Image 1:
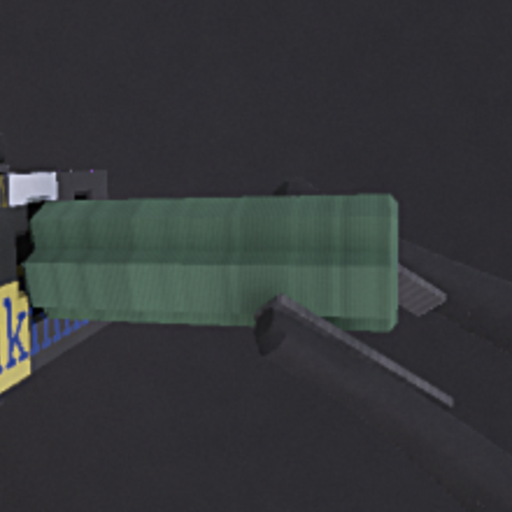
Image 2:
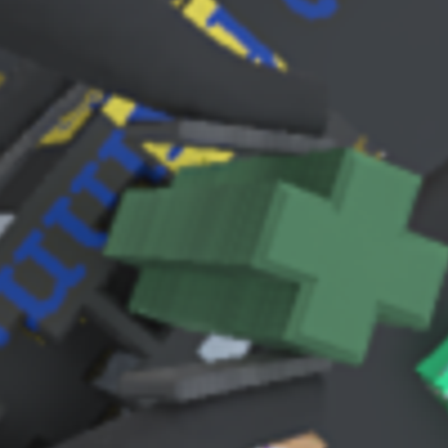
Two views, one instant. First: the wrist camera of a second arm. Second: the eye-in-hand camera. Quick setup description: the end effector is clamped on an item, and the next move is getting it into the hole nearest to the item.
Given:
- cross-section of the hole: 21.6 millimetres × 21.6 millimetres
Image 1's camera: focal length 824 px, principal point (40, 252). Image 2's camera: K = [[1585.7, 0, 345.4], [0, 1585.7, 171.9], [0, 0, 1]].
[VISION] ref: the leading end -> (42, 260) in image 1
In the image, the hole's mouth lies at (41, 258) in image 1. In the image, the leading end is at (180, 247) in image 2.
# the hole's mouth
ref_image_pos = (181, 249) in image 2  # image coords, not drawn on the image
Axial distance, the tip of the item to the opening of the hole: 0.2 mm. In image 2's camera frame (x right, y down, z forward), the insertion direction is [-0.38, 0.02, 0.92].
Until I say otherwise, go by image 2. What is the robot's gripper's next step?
Twist the item 19 deg clockwise, as seen from its tail end. Then guide it straight in.
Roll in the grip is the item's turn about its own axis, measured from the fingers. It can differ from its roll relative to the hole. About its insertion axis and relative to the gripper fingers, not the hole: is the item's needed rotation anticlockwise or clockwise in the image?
anticlockwise
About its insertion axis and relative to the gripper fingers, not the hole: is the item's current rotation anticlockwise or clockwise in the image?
clockwise
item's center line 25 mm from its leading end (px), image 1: (172, 261)
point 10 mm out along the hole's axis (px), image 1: (91, 258)
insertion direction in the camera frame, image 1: [-0.93, 0.00, 0.38]
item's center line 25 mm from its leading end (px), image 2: (239, 250)
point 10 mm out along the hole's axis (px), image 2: (203, 250)
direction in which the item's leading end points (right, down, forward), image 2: [-0.38, 0.03, 0.92]
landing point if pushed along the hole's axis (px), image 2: (180, 247)
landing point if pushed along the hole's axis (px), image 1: (41, 259)
